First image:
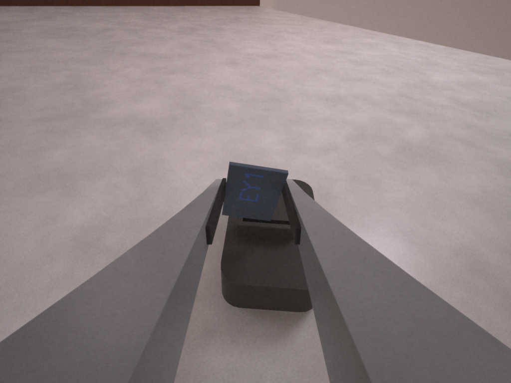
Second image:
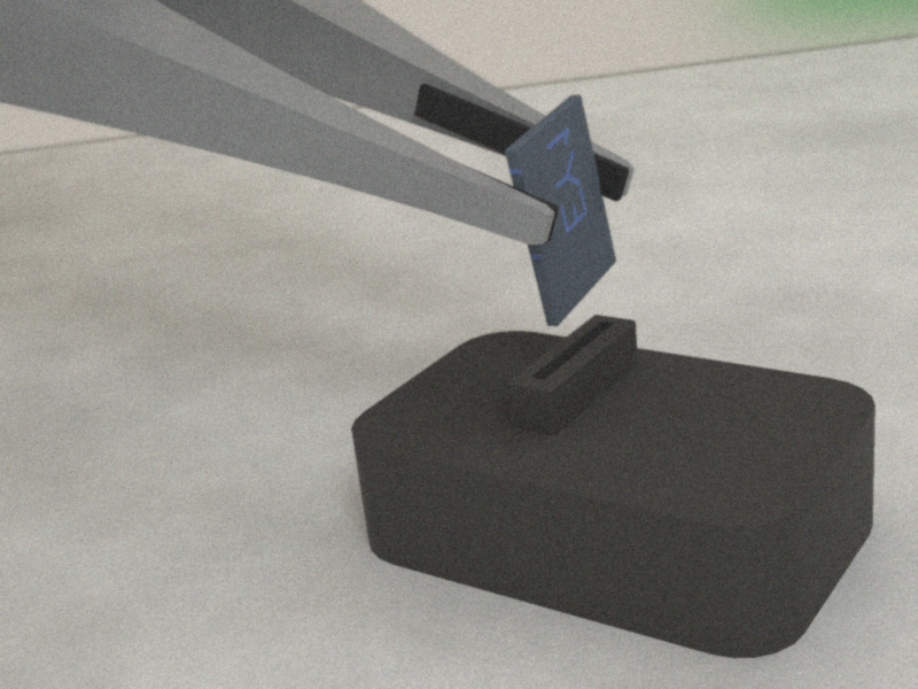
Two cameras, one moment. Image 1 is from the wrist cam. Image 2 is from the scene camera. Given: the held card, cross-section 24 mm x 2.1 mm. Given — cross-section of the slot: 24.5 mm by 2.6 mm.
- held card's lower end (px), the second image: (583, 293)

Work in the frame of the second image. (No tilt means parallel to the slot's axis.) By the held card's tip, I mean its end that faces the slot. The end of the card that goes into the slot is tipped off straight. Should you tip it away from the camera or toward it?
toward

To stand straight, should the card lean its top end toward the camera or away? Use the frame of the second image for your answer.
away
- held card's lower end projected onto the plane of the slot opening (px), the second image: (585, 324)
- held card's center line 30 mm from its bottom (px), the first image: (258, 171)
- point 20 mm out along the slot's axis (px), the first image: (270, 191)

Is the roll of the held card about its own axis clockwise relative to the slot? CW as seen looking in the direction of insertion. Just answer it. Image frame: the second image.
no

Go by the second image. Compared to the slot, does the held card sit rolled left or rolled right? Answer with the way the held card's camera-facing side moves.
right
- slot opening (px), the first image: (266, 221)

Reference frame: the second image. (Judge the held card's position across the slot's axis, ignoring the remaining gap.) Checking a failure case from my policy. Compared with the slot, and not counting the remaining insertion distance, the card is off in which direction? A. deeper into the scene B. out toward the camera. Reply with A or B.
A
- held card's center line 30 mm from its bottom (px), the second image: (546, 132)

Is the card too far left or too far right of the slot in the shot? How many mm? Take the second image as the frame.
Right, 2.3 mm

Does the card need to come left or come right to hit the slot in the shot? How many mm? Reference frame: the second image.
Left, 2.3 mm
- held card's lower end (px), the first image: (246, 216)
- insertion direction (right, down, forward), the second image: [0.10, 0.91, 0.40]
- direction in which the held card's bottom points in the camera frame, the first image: [-0.18, 0.68, 0.71]
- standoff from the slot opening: 5.8 mm
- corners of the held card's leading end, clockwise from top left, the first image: (222, 211), (270, 217), (270, 221), (221, 215)

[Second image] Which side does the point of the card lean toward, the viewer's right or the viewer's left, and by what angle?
The viewer's right, 8°
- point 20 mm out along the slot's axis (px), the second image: (565, 237)
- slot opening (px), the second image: (573, 349)
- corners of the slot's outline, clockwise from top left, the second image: (530, 377), (601, 321), (614, 323), (544, 379)
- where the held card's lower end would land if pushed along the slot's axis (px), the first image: (246, 224)
